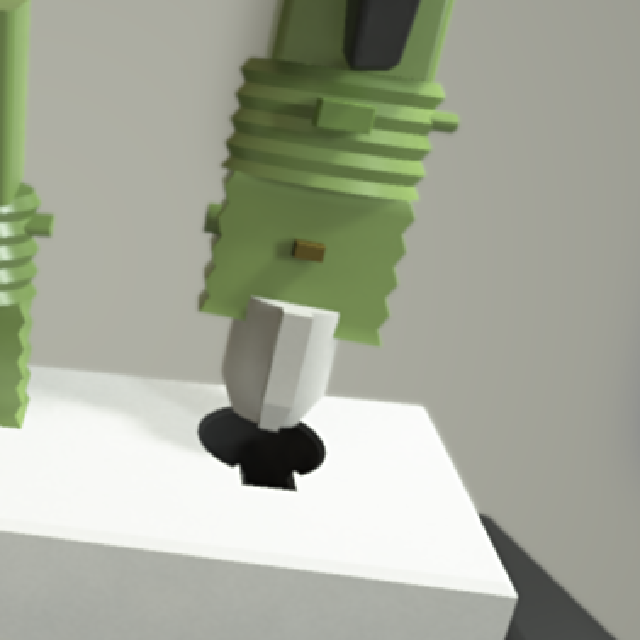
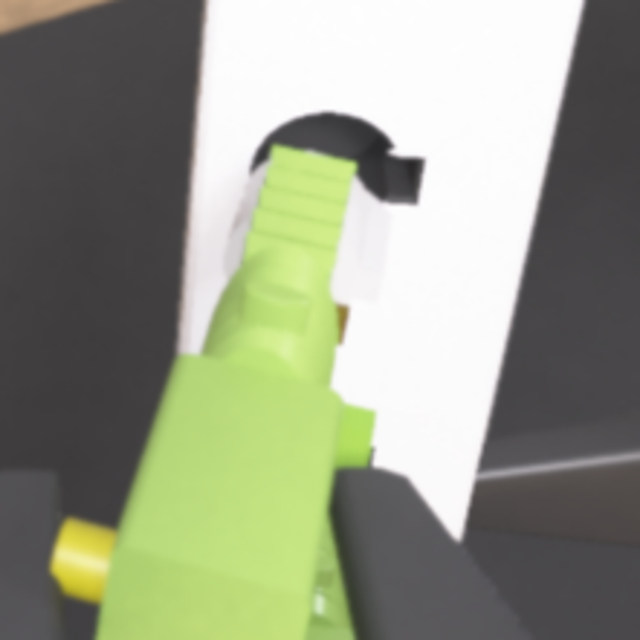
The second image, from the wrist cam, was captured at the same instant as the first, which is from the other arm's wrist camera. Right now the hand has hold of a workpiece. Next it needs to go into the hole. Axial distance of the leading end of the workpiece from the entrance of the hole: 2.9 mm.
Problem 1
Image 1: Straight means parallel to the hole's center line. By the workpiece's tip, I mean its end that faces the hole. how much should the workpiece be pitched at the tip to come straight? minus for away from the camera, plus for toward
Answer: -11°
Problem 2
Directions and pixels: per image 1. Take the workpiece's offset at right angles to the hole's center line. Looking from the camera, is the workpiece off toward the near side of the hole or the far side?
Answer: Far side
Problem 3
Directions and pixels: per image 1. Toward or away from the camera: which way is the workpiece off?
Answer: Away from the camera
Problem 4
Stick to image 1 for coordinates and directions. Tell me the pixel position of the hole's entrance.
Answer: [260, 439]
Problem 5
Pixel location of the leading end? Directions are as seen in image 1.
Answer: [264, 412]
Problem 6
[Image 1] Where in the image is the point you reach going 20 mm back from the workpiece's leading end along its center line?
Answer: [300, 256]
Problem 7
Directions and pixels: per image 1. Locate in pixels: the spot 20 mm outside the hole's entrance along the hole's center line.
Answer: [285, 292]
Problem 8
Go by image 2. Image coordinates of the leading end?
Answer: [310, 188]
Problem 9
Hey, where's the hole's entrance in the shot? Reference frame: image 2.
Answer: [325, 174]
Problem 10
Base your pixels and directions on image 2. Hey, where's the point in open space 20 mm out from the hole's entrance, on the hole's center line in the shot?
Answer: [337, 303]
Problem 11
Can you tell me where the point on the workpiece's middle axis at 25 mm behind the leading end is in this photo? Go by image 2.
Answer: [275, 332]
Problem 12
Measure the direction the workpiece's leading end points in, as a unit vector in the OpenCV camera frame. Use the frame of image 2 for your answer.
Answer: [0.28, -0.42, 0.86]
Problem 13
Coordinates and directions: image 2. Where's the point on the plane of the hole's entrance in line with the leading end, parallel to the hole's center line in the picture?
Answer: [309, 171]
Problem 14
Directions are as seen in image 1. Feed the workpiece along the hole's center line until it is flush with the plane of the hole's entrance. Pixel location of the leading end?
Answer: [261, 432]
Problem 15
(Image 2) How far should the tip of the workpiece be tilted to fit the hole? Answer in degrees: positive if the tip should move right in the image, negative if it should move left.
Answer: -9°
